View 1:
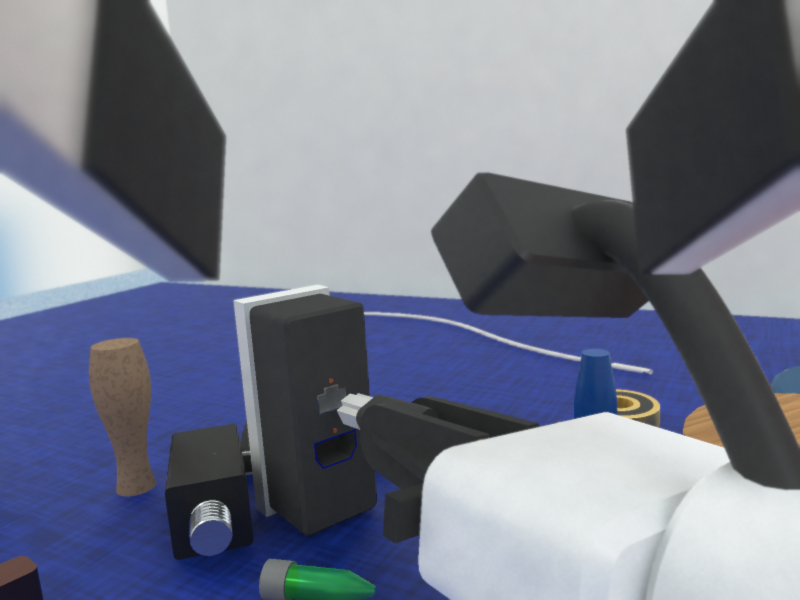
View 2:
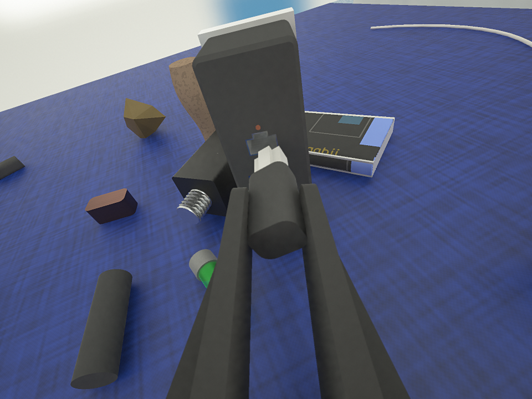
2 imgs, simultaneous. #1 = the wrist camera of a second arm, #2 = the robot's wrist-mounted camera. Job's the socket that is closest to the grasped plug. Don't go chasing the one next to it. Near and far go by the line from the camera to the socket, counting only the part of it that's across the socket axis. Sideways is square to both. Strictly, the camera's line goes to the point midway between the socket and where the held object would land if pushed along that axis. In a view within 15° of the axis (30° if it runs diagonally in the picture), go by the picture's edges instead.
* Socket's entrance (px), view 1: [332, 400]
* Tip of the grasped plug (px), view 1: [350, 408]
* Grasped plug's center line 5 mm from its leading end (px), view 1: [357, 410]
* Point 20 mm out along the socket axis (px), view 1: [360, 413]
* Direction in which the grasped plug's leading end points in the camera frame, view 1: [-0.63, -0.06, 0.77]
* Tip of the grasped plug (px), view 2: [270, 158]
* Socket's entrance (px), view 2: [262, 145]
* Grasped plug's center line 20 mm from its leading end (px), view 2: [273, 187]
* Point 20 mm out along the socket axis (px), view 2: [262, 174]
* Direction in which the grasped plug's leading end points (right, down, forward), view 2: [-0.03, -0.63, 0.77]
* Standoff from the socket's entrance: 8.4 mm
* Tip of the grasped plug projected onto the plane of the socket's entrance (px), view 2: [270, 147]
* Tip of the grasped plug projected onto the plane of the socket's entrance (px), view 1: [338, 403]
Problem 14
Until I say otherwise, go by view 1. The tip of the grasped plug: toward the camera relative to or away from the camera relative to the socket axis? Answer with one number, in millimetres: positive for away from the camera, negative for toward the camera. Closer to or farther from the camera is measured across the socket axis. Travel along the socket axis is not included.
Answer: 3.5
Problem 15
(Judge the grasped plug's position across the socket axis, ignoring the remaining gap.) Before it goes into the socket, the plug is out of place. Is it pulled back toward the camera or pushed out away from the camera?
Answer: Pushed out
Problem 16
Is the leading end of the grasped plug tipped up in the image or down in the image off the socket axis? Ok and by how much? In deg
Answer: 4.4° down
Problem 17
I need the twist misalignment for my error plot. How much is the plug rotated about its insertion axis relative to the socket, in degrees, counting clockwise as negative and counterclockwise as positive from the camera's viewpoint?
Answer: 19.9°
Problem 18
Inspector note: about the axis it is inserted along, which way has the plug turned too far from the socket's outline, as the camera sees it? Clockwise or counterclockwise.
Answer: counterclockwise
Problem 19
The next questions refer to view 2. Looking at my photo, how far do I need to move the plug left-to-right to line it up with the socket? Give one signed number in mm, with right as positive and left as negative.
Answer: -3.3 mm
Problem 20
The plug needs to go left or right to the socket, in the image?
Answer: Left
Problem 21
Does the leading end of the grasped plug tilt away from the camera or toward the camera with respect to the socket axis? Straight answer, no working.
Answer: Away
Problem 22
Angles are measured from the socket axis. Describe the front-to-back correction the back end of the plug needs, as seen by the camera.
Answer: Leaning away from the camera
